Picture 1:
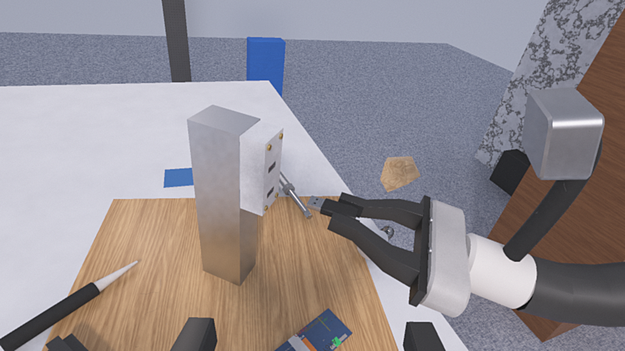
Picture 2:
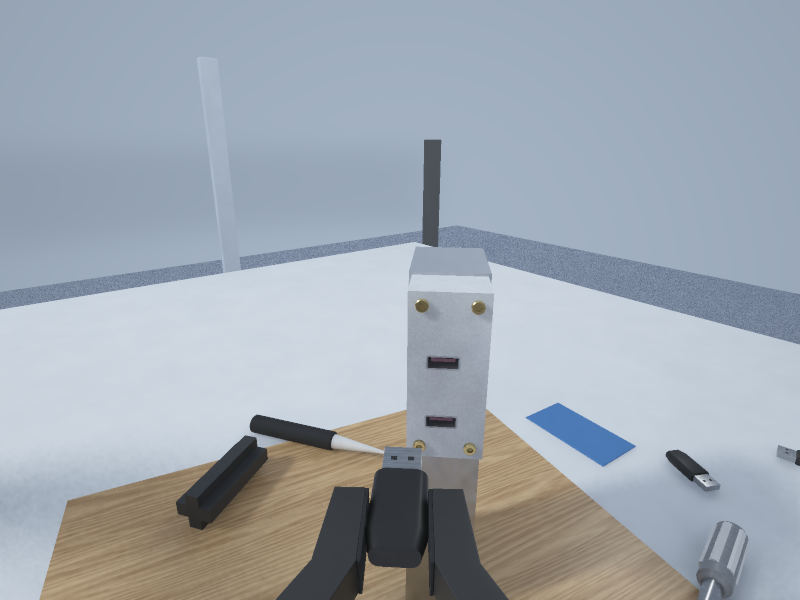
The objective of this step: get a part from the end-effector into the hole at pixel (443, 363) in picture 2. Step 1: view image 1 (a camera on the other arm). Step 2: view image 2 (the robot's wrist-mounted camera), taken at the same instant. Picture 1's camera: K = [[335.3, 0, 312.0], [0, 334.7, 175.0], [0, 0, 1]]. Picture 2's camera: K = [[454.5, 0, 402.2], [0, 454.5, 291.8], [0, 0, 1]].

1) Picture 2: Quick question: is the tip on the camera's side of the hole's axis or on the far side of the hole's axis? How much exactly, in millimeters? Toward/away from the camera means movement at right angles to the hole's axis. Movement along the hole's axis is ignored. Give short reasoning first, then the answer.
Picture 2: tip at [403, 452], hole at [443, 363]
Picture 1: tip at [308, 201], hole at [272, 167]
Let g be the gap along the axis, d the offset away from picture 2's camera, and s the offset to the right in picture 2
s ≈ -11.6 mm
In picture 2 it looks 28.8 mm out along the axis: 0.46 g + 0.89 d + 0.06 s = 28.8
In picture 1 it looks 36.8 mm out along the axis: 0.94 g + 0.2 d + 0.29 s = 36.8
Solving: g = 40.1 mm, d = 12.4 mm
Answer: 12.4 mm to the far side
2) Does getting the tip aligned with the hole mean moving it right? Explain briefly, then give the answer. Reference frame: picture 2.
Tip at [403, 452], hole at [443, 363]
Gap along the axis ≈ 40.1 mm
Pushed straight in, it lands at [412, 388]
Its miss has a component of 29.0 px left
Scale that way ≈ 2.5 px/mm
Offset = 29.0 / 2.5 = 11.6 mm
Answer: Yes
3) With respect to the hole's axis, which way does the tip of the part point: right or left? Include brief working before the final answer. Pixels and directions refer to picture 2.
Tip at [403, 452]
30 mm back along its center line: [397, 525]
If it were straight, that would be at [393, 527]
The difference has a component of 3.6 px right
At about 3.85 px/mm, that's 3.6 / 3.85 = 0.9 mm
Its rear end leans asin(0.9 / 30) = 2° that way, so its tip points left
Answer: Left
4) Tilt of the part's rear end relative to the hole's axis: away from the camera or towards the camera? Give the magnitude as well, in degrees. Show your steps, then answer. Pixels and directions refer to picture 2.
If it were straight, the part would be seen about 38° from end-on
It's seen about 37° from end-on
Its rear end leans 38 - 37 = 1° towards the camera, so its tip points away from the camera
Answer: 1 deg towards
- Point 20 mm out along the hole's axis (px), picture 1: [293, 174]
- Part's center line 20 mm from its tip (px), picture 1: [332, 208]
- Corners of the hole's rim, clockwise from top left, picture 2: [427, 357], [458, 358], [458, 369], [427, 367]
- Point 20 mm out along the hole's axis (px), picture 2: [442, 389]
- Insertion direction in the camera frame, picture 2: [0.09, -0.31, 0.95]
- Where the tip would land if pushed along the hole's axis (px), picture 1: [264, 186]
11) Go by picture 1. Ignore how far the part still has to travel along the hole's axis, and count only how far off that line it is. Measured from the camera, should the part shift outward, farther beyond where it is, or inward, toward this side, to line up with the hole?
Outward
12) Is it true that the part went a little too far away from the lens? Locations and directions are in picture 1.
No
